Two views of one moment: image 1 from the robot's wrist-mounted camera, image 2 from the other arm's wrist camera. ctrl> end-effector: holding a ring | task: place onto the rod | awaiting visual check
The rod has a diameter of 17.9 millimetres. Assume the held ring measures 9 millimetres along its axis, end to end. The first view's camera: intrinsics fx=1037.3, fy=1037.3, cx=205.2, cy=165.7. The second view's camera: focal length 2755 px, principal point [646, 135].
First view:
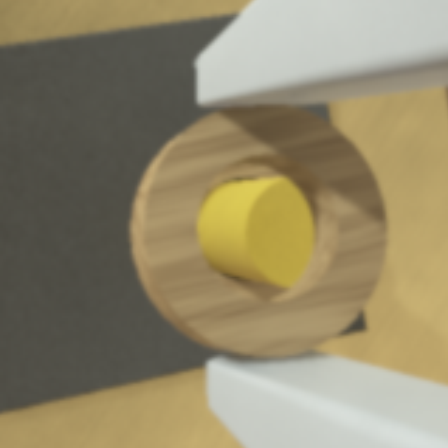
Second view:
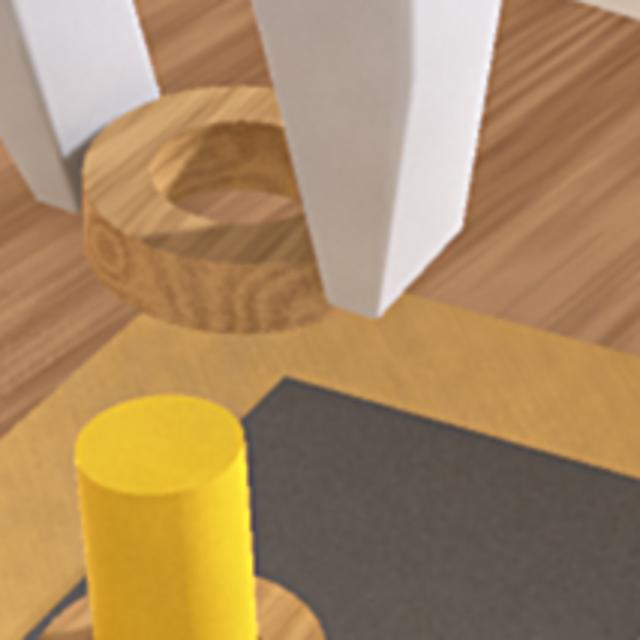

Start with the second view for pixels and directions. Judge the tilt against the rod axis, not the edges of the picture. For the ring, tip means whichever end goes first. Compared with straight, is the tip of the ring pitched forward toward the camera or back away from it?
The tip is pitched back away from the camera.
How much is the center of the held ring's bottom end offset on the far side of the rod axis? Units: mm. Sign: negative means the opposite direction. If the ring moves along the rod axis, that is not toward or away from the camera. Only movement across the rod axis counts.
9.7
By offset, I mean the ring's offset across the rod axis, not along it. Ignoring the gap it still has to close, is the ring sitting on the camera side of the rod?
No
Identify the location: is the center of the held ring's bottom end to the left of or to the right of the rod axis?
Right
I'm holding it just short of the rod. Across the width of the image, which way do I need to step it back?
To the left.
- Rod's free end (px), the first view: [299, 232]
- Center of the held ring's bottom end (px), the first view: [248, 232]
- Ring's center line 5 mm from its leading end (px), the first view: [259, 229]
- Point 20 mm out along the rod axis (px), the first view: [347, 235]
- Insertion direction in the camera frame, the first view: [-0.25, 0.04, 0.97]
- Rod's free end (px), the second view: [159, 443]
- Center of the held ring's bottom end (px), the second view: [241, 241]
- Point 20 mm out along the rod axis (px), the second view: [146, 286]
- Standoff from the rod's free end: 18.5 mm
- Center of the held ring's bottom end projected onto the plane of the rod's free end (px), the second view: [250, 383]
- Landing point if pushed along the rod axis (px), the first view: [213, 229]
